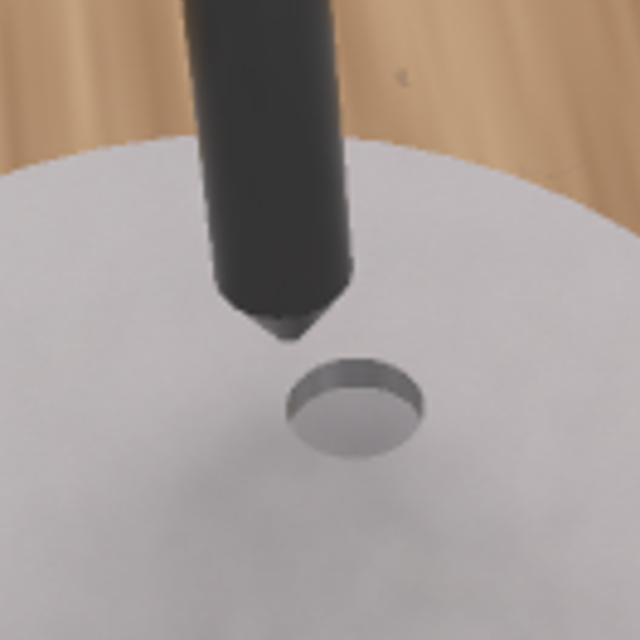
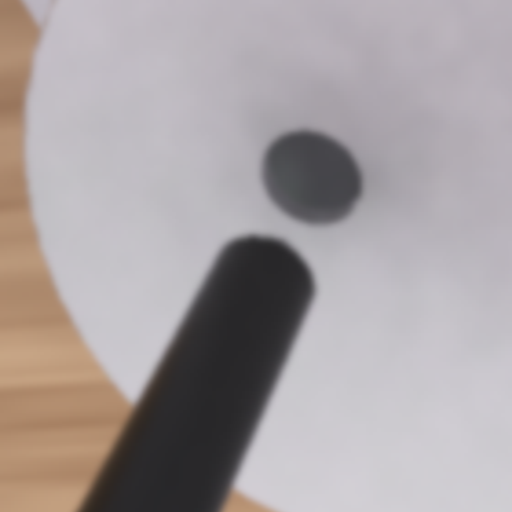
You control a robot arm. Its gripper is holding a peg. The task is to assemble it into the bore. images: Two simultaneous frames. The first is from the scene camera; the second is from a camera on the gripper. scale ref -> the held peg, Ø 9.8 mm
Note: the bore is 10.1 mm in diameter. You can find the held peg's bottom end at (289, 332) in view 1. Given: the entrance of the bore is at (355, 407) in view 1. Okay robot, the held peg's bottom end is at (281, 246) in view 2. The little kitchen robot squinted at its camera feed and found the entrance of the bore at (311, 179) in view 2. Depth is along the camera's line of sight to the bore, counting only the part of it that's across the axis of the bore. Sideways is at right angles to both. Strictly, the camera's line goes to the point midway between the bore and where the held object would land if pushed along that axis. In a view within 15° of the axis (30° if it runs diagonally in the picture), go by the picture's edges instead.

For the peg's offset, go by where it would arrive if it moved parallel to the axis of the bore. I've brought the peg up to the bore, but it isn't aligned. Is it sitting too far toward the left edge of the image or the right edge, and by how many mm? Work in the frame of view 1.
The left edge, 4 mm

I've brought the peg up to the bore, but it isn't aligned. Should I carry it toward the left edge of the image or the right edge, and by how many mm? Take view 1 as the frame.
The right edge, 4 mm

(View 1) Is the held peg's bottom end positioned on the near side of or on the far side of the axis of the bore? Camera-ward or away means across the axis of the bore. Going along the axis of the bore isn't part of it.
Far side

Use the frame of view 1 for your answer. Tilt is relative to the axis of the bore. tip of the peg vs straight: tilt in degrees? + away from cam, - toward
-2°

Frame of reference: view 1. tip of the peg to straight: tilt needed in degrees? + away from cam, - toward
+2°

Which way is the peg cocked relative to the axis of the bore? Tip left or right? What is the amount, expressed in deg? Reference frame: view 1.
Right, 2 degrees

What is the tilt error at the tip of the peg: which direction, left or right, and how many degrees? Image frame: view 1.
Right, 2°
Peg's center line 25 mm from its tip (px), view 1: (262, 55)
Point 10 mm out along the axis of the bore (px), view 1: (352, 308)
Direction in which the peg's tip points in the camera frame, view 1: [0.03, 0.67, 0.74]
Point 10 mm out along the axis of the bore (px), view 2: (288, 230)
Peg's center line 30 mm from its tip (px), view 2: (183, 446)
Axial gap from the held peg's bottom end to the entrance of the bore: 5 mm
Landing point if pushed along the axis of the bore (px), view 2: (293, 220)
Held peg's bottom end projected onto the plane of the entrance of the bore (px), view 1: (292, 383)

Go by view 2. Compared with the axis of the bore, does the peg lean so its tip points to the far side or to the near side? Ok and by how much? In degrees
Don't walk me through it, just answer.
Near side, 3 degrees

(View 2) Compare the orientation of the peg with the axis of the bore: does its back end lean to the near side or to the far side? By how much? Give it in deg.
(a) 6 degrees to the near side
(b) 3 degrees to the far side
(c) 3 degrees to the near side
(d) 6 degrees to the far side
b
